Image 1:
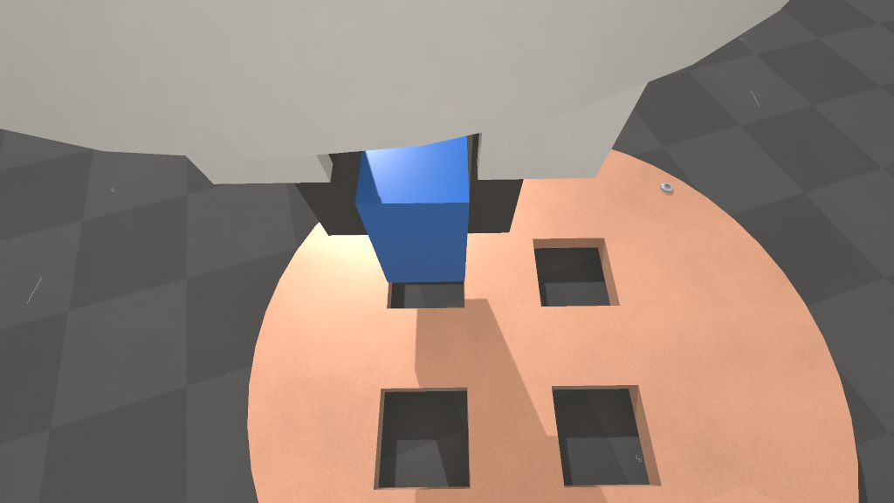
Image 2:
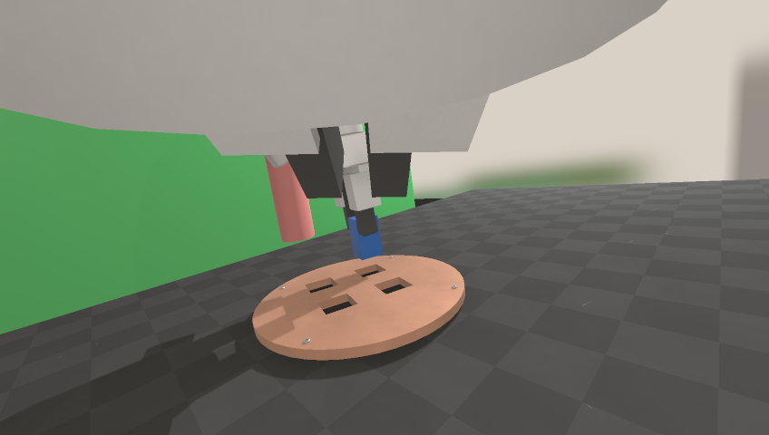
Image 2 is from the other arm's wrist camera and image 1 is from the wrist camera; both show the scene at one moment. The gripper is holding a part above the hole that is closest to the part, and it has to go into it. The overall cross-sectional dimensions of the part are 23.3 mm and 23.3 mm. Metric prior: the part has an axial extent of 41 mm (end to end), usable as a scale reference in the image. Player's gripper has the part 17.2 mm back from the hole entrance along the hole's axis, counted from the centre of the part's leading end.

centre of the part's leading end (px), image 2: (368, 254)
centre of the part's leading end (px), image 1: (426, 247)
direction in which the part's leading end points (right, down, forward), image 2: [0.15, 0.97, 0.18]
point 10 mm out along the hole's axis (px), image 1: (424, 259)
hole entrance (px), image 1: (426, 272)
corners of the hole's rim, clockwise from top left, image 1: (391, 241), (463, 239), (465, 307), (386, 308)
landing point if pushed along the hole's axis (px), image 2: (370, 270)
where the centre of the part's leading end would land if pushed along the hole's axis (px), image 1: (430, 271)
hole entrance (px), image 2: (369, 270)
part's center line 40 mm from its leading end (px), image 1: (414, 161)
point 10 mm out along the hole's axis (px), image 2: (368, 261)
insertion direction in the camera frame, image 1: [0.01, 0.46, 0.89]
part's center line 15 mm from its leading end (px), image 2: (366, 240)
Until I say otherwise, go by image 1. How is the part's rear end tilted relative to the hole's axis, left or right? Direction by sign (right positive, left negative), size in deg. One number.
0
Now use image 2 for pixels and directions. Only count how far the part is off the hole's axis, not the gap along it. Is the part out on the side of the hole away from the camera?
No
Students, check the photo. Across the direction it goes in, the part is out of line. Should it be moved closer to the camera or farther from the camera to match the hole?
Farther
